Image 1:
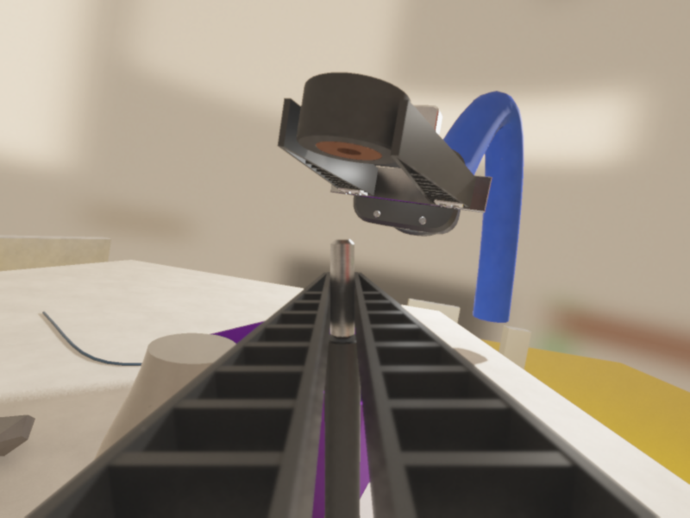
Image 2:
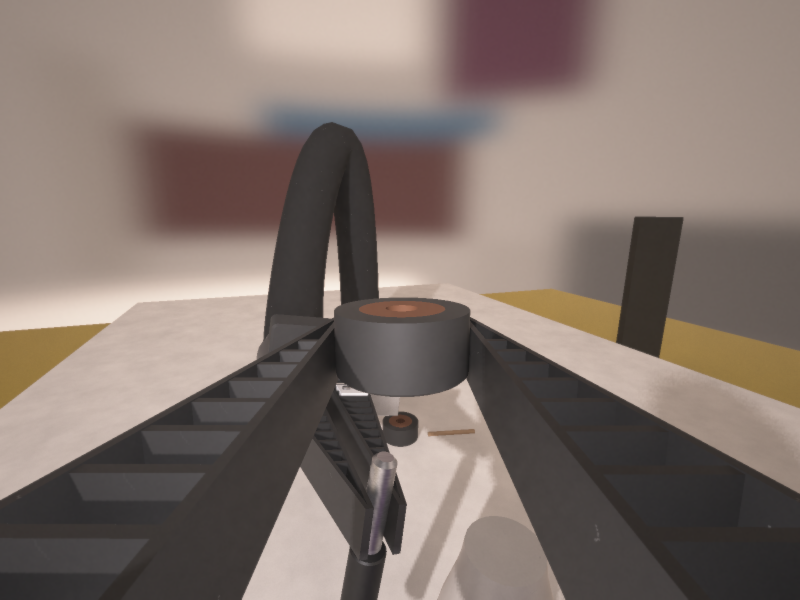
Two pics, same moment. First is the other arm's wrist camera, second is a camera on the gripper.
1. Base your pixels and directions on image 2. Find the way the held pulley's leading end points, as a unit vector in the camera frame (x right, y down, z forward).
[0.01, 0.99, 0.15]

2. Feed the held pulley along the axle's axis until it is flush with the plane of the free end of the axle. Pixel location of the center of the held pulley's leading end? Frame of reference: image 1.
(348, 240)

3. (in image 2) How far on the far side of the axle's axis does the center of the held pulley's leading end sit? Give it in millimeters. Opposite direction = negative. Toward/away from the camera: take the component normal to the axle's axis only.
-6.0

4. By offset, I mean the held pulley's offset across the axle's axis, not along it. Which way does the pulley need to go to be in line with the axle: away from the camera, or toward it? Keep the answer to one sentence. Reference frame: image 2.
It needs to go away from the camera.

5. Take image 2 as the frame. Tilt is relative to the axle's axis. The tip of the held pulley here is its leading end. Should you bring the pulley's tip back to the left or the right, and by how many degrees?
The left, 10.4°

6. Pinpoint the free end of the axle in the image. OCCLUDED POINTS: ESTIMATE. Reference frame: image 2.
(385, 456)

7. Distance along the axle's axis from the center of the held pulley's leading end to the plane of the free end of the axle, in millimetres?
34.1 mm

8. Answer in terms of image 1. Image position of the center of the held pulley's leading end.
(348, 151)

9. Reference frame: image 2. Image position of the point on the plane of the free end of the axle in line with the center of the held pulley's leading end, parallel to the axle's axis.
(383, 467)

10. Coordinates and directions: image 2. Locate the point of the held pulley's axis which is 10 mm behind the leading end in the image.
(402, 339)

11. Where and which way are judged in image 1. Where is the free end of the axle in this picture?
(342, 239)

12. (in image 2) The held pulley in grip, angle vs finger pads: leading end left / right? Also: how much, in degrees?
0.0°

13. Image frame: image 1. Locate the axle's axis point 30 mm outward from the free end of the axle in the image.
(342, 158)

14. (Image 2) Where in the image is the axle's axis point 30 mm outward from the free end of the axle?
(400, 375)

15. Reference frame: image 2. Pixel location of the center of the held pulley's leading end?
(402, 370)

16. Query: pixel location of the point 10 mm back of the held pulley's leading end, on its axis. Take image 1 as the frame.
(353, 125)

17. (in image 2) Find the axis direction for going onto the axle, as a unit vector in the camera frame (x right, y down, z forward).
[-0.17, 0.97, 0.17]

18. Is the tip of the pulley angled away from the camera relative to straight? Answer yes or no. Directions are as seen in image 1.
yes

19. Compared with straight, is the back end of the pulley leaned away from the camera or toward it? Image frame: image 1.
Toward the camera
